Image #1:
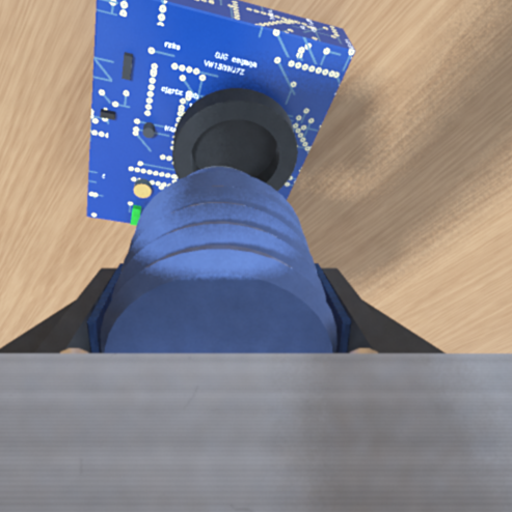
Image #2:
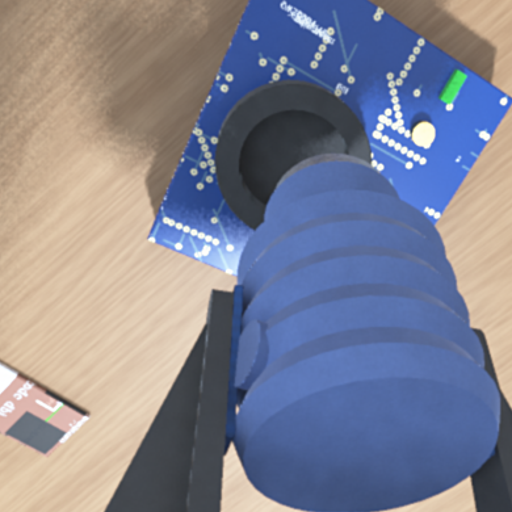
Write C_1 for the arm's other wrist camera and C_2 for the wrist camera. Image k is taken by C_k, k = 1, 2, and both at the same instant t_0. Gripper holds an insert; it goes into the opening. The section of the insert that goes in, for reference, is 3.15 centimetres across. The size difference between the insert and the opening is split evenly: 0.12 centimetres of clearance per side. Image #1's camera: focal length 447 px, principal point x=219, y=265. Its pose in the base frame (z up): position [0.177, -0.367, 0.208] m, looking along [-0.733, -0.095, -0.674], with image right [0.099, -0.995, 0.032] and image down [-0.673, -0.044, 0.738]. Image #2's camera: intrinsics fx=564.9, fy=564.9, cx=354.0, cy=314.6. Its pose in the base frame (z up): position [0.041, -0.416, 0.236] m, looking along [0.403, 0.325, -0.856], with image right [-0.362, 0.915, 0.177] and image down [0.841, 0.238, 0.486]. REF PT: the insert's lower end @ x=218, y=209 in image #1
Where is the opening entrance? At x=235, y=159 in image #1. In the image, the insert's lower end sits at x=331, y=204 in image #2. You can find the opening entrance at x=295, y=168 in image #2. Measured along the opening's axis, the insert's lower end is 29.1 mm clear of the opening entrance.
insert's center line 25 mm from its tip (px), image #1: x=218, y=244
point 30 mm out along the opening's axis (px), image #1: x=240, y=211
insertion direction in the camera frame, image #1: [-0.03, -0.74, 0.67]
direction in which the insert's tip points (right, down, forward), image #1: [0.00, -0.52, 0.85]
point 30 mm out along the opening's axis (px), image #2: x=305, y=198
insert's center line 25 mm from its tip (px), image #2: x=341, y=265
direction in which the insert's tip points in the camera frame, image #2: [-0.12, -0.71, 0.69]
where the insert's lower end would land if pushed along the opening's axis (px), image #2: x=317, y=174
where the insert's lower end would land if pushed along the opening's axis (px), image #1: x=216, y=159
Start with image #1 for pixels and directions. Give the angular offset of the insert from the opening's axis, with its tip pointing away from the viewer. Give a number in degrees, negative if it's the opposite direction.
16.5
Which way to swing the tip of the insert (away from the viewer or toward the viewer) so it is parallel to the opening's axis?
toward
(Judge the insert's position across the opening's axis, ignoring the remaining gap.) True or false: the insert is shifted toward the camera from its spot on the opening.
True
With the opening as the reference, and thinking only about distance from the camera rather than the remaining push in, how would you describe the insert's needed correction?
Further from the camera
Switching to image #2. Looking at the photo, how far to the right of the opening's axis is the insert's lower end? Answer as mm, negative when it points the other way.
5.7
